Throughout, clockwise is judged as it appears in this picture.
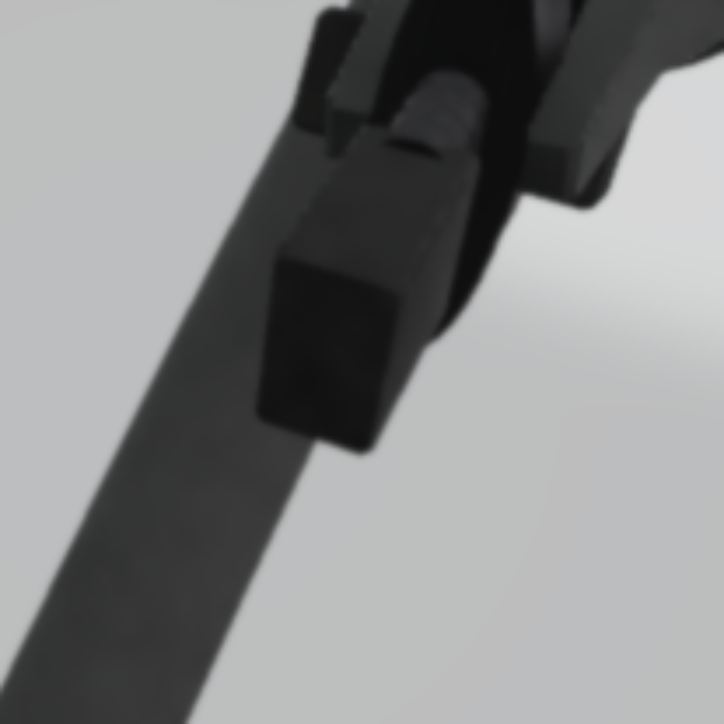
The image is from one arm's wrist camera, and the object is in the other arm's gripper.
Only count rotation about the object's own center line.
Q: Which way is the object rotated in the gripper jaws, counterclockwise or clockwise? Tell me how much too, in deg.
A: Clockwise, 6°

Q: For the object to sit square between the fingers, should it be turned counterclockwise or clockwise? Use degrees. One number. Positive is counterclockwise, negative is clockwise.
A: +6
